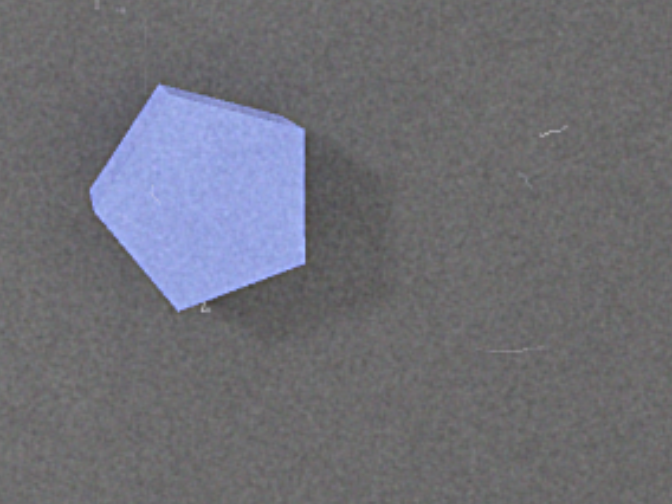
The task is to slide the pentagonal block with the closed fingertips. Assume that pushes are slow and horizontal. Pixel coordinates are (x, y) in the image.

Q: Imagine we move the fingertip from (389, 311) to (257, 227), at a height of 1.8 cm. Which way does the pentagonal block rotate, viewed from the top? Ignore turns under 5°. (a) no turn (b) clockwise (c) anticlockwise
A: a
